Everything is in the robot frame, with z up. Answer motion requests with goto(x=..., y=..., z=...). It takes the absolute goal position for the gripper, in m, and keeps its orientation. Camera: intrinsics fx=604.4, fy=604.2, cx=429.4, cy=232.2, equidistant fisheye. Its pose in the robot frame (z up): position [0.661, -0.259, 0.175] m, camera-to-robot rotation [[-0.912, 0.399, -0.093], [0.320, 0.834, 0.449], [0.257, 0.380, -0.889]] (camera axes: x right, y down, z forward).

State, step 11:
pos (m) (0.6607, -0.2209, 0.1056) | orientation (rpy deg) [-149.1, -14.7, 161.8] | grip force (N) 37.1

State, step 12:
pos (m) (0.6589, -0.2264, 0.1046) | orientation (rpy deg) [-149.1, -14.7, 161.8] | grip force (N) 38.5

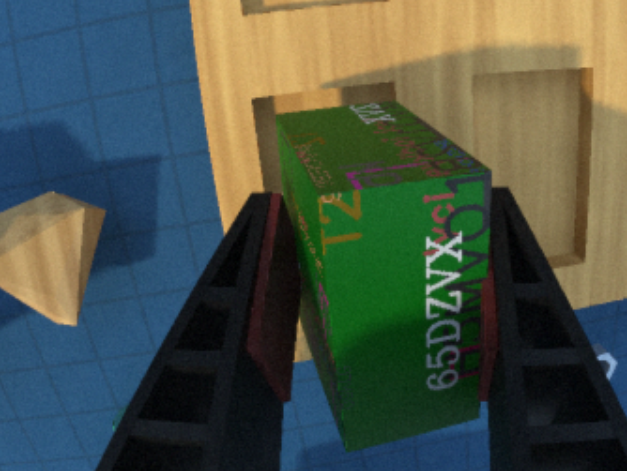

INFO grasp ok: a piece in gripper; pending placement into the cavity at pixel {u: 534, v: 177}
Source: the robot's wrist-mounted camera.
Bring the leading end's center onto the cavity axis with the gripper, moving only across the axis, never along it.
goto(x=0.6263, y=-0.2151, z=0.1046)
